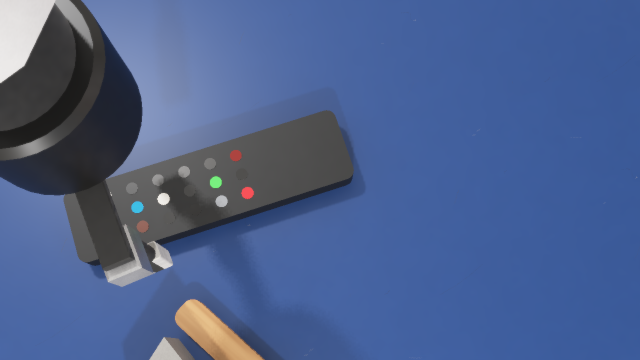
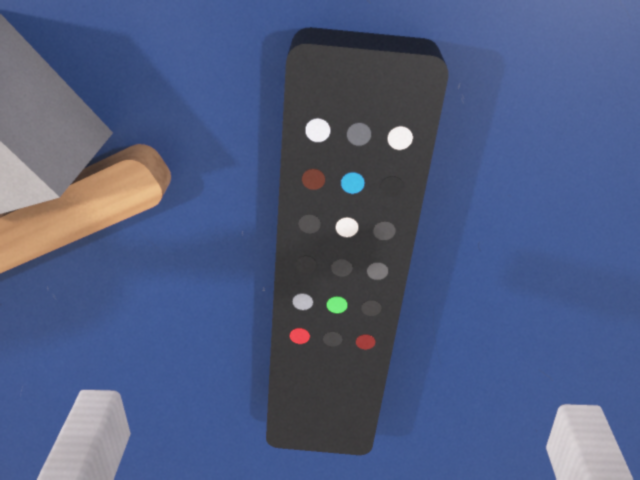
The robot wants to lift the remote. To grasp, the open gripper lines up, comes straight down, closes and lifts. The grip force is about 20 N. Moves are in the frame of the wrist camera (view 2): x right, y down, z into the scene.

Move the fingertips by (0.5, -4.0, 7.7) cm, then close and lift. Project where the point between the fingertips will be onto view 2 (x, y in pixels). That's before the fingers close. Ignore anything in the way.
(344, 228)

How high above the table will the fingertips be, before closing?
1.2 cm

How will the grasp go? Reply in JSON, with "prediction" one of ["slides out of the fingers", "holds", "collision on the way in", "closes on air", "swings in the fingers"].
{"prediction": "holds"}
